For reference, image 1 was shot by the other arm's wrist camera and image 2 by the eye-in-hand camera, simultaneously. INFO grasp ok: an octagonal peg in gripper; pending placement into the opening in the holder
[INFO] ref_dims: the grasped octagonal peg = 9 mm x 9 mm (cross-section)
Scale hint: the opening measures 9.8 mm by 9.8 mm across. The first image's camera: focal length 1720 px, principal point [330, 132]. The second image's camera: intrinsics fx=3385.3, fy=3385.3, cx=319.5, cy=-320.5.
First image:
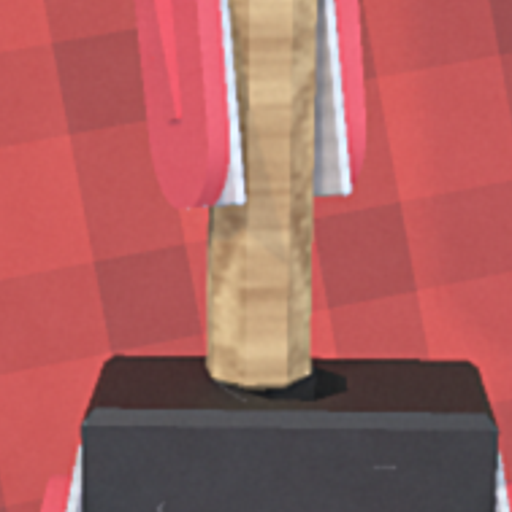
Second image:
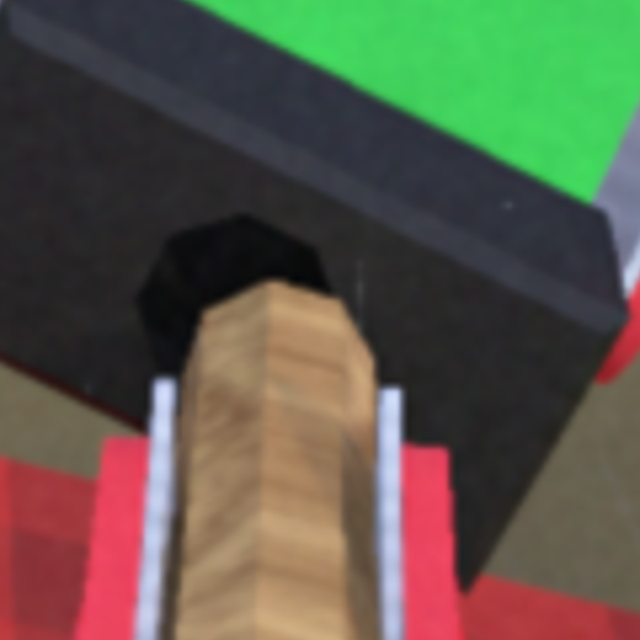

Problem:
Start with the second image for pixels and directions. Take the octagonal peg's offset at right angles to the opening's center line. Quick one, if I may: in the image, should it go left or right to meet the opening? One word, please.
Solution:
left
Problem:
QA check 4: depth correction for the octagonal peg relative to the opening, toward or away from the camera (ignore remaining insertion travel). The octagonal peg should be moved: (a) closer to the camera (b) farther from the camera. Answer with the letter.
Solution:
a
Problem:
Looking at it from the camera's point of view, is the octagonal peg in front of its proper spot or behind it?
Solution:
behind
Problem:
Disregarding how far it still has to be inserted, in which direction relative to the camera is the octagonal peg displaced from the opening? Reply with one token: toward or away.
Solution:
away
